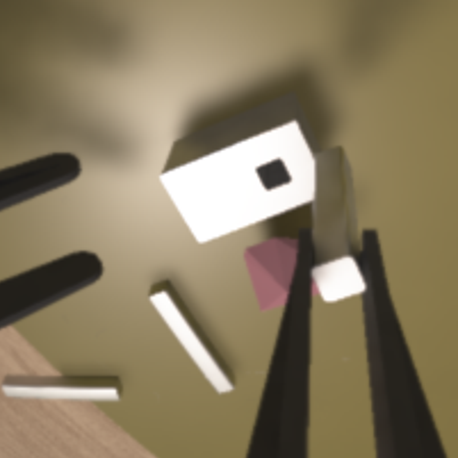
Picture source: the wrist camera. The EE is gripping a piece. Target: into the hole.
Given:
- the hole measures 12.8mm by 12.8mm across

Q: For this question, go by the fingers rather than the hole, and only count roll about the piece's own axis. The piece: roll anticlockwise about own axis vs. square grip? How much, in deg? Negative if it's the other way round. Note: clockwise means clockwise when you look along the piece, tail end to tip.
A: +22

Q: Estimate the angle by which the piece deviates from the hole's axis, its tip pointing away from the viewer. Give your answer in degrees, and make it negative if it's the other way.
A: +4

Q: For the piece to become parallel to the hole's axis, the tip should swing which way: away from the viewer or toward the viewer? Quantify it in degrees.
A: Toward, 4 degrees

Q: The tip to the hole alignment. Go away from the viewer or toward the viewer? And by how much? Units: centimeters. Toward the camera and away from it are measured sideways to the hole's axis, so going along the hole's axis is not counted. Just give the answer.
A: Away, 1.08 cm

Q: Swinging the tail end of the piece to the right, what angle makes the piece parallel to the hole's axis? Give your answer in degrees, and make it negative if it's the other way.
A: +3

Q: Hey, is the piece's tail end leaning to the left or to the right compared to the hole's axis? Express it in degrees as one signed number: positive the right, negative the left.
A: -3
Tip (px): (333, 162)
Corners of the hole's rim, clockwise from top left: (252, 167), (281, 155), (294, 181), (265, 193)
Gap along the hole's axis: 1.39 cm
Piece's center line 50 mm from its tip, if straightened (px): (346, 237)
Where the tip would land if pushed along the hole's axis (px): (330, 146)
